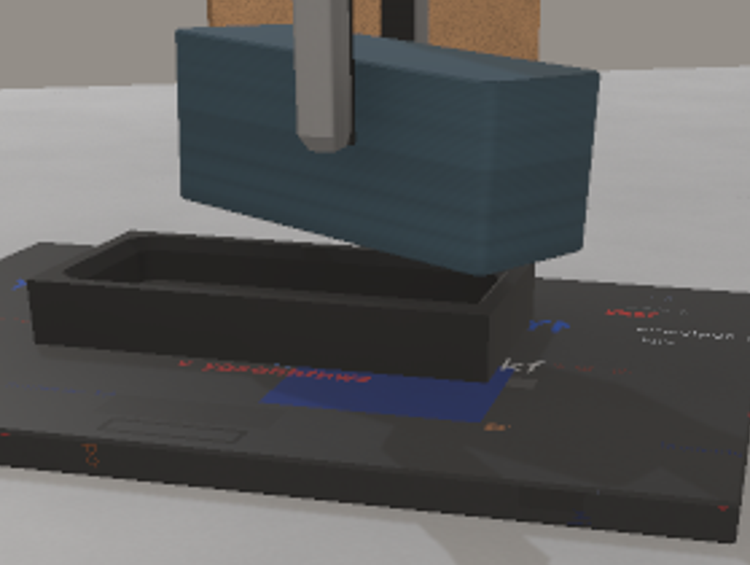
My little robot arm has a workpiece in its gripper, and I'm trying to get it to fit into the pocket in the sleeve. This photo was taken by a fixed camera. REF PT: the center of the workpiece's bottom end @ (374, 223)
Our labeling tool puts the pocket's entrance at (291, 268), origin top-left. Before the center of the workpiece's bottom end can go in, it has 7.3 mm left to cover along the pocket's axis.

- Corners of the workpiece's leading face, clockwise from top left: (174, 197), (292, 179), (589, 250), (480, 278)
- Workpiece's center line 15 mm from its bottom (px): (378, 104)
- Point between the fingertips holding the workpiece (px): (369, 127)
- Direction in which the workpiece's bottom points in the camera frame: [-0.06, 0.87, 0.48]
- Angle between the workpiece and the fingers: 3°
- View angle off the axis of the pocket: 77°
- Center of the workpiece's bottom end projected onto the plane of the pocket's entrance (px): (375, 277)
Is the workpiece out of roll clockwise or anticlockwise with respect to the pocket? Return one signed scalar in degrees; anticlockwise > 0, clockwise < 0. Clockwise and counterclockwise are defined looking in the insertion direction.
-26
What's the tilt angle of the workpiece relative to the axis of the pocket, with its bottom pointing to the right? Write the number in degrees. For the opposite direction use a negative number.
-3
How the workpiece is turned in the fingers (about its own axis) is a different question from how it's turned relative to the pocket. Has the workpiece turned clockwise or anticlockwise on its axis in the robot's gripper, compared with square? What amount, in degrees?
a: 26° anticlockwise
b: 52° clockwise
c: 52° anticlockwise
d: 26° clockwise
d
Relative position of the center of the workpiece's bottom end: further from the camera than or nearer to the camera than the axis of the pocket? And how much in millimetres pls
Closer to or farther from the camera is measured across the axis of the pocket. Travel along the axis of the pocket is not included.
5.6 mm nearer
